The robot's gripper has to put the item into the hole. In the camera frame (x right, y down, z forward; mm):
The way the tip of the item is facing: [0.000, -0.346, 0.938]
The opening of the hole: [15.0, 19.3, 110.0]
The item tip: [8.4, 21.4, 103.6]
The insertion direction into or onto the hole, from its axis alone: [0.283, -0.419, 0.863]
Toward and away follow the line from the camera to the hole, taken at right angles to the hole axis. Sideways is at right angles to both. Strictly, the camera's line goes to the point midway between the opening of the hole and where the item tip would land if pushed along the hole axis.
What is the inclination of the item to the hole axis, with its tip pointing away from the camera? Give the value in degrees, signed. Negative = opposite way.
9.1
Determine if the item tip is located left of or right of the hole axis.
left
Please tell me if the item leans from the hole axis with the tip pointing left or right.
left
